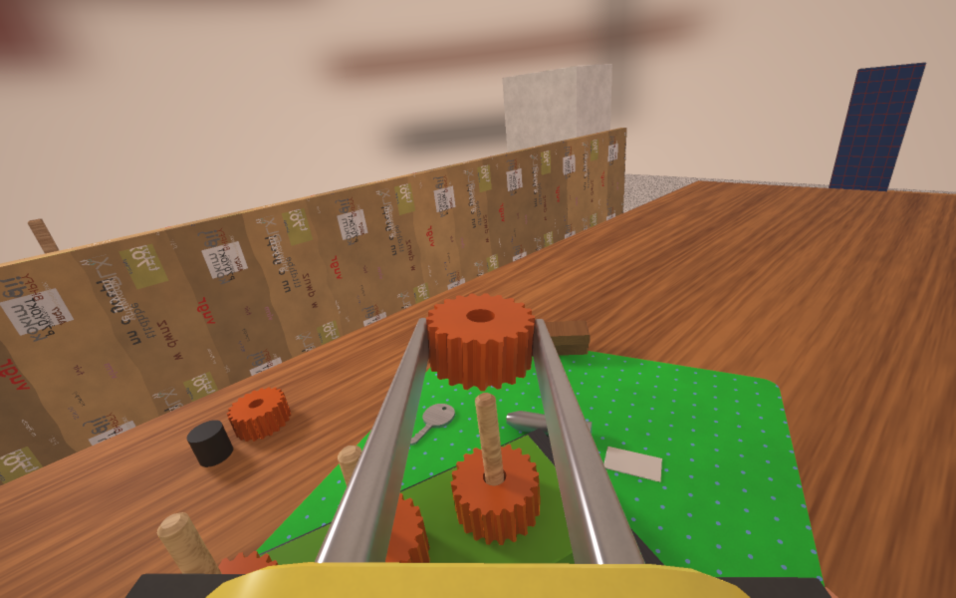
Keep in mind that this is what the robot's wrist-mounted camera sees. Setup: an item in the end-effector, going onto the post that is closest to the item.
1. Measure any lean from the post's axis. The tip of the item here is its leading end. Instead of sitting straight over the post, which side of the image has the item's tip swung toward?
Left
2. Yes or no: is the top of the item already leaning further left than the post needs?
no
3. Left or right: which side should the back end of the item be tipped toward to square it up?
Left
